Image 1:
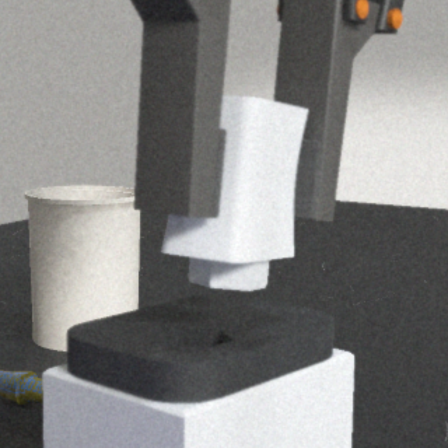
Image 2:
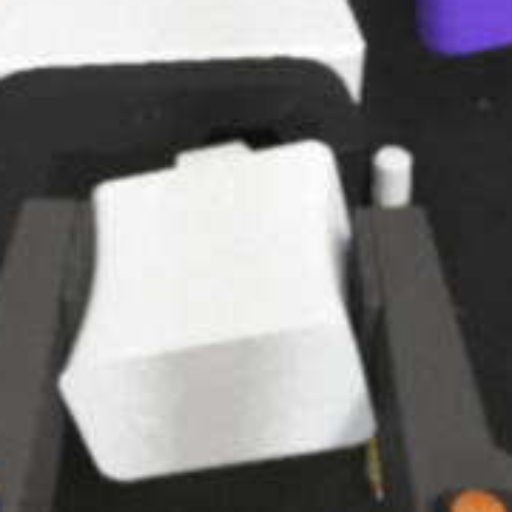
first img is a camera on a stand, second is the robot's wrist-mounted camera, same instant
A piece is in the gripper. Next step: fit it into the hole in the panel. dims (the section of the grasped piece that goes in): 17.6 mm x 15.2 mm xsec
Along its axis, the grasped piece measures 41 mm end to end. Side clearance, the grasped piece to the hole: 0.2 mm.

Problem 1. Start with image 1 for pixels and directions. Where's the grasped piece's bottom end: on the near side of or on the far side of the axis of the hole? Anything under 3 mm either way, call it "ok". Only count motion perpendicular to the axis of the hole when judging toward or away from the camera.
ok
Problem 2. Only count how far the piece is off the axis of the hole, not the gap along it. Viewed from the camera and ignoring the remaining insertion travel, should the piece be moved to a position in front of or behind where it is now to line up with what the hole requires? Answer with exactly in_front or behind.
behind
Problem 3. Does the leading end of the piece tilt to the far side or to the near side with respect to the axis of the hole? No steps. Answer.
Near side
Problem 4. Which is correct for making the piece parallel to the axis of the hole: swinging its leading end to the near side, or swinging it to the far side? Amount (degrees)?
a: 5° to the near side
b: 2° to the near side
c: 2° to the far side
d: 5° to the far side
d
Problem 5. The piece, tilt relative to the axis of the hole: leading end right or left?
Left
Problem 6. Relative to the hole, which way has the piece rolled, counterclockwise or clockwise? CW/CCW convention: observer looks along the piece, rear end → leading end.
Counterclockwise
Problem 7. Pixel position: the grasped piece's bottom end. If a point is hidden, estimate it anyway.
(227, 284)
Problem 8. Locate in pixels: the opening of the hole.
(194, 337)
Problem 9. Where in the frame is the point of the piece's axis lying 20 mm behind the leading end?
(235, 195)
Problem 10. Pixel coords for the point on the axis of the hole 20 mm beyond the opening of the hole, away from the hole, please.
(195, 249)
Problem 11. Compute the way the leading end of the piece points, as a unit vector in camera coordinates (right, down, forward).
[-0.09, 0.99, 0.06]
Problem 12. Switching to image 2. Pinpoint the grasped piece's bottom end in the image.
(223, 190)
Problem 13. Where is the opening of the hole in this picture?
(240, 171)
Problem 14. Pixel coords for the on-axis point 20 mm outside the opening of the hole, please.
(257, 255)
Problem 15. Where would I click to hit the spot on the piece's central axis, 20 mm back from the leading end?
(221, 284)
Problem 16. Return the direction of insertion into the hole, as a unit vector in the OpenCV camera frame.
[-0.09, -0.60, 0.79]
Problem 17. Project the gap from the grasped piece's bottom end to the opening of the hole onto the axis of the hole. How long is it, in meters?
0.0124 m
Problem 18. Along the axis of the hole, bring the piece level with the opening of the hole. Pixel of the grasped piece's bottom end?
(214, 140)
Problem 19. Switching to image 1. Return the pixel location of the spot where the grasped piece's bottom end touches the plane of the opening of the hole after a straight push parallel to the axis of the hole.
(226, 339)
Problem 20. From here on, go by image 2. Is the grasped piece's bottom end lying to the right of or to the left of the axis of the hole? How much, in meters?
0.0029 m left
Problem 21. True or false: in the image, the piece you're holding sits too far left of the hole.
True
